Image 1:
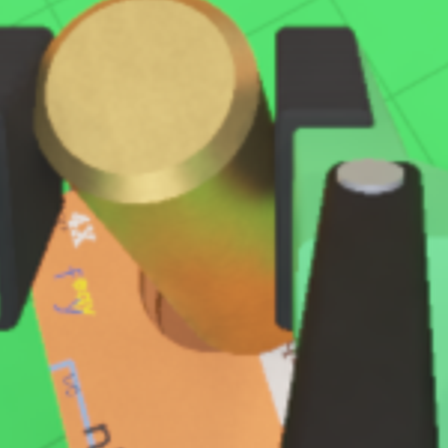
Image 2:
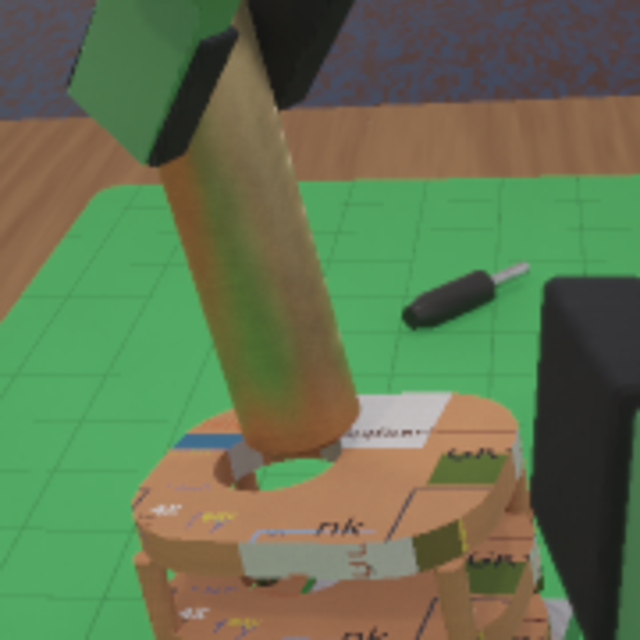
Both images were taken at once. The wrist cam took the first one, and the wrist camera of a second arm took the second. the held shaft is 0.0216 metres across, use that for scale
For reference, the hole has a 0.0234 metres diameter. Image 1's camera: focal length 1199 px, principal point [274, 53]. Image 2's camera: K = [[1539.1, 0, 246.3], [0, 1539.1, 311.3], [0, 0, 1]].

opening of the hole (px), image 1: [213, 276]
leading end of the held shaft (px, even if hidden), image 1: [250, 286]
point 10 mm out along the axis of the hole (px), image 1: [207, 261]
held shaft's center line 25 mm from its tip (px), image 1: [226, 242]
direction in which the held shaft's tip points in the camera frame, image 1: [0.11, 0.41, 0.91]
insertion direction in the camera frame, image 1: [0.04, 0.39, 0.92]
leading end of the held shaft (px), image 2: [304, 431]
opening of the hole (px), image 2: [277, 458]
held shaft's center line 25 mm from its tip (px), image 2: [267, 307]
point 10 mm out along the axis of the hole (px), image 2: [266, 408]
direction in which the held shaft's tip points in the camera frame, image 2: [0.27, 0.88, 0.39]
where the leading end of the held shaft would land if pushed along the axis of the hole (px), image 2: [307, 444]
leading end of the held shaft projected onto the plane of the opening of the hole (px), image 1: [251, 290]
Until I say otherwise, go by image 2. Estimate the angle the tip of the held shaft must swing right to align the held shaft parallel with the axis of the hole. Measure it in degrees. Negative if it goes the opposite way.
-3.8
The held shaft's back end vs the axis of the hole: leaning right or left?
left
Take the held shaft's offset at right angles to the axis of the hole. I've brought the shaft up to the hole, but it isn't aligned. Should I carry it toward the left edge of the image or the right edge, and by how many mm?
The left edge, 6 mm
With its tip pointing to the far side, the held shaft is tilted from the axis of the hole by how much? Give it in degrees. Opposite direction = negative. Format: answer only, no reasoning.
2.0
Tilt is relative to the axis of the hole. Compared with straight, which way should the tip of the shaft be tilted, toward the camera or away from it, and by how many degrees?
Toward the camera, 2.0°
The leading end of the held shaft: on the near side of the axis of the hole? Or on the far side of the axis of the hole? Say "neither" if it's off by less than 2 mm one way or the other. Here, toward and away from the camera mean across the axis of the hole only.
far side
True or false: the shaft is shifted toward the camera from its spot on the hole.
False
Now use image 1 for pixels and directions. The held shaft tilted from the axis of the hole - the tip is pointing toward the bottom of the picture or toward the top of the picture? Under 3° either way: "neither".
neither
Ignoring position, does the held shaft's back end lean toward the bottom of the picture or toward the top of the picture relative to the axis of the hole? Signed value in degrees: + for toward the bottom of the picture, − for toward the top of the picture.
-1.4
